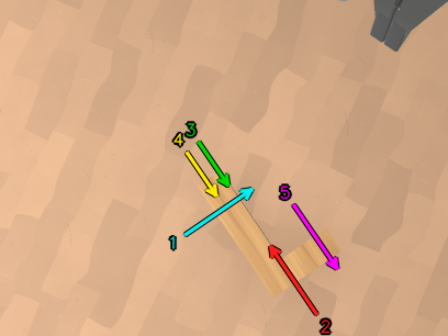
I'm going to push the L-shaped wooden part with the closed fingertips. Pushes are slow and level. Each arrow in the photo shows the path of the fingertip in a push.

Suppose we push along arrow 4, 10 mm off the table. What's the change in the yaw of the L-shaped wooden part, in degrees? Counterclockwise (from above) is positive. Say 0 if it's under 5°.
0
